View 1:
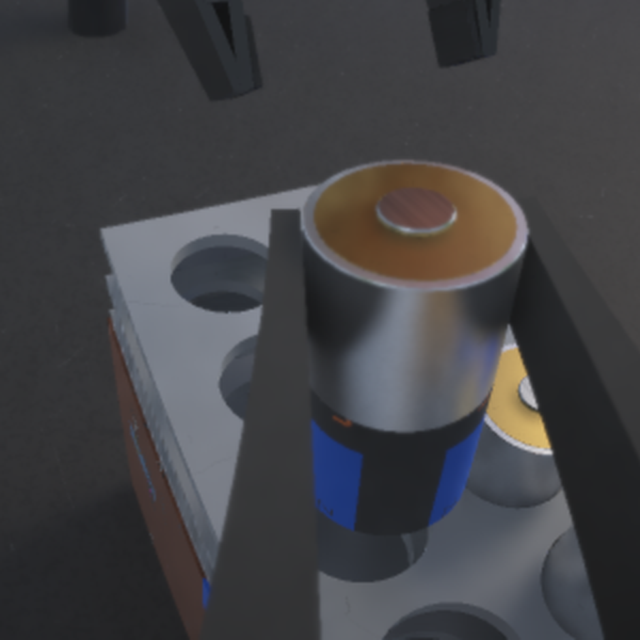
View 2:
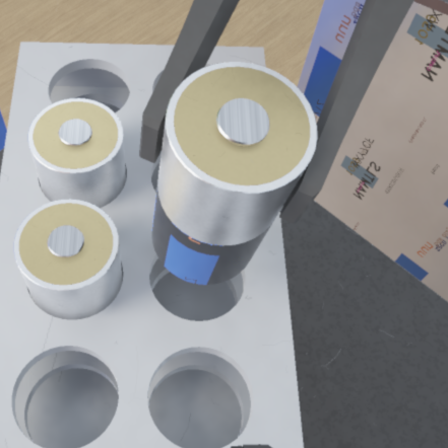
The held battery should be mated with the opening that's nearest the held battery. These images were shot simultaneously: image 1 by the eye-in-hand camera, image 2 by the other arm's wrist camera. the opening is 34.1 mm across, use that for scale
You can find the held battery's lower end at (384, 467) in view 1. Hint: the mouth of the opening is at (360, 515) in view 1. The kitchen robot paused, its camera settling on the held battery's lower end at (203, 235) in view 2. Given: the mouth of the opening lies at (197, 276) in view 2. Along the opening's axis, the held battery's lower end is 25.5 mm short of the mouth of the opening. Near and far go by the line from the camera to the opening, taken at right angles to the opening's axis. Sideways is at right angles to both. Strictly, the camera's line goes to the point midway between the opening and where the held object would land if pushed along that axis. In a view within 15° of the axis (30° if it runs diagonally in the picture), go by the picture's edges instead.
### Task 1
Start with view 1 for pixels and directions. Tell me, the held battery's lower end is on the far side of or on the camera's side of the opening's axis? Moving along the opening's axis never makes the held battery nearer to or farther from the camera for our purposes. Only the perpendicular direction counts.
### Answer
camera's side

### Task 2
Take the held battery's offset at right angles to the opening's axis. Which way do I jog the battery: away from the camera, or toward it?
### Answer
away

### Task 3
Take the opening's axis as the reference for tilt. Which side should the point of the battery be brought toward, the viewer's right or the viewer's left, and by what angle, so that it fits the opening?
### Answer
The viewer's left, 7°

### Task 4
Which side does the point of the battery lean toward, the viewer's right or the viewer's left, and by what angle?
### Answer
The viewer's right, 7°

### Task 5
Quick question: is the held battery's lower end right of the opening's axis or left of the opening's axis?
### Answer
right

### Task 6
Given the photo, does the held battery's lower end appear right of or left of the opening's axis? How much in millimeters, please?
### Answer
right, 1 mm

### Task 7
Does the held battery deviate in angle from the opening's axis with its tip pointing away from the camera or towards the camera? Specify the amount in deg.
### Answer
towards, 3°

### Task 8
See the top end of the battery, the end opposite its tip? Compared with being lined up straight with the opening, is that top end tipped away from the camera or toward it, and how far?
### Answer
Away from the camera, 3 degrees.
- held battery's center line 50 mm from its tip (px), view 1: (409, 274)
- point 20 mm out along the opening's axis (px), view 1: (375, 472)
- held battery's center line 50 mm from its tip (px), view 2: (233, 151)
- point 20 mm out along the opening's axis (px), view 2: (202, 249)
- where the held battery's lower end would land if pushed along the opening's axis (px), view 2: (197, 271)
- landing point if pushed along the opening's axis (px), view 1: (363, 522)

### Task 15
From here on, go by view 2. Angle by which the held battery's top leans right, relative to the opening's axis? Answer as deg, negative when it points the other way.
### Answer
4

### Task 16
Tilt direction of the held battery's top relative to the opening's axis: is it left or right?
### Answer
right
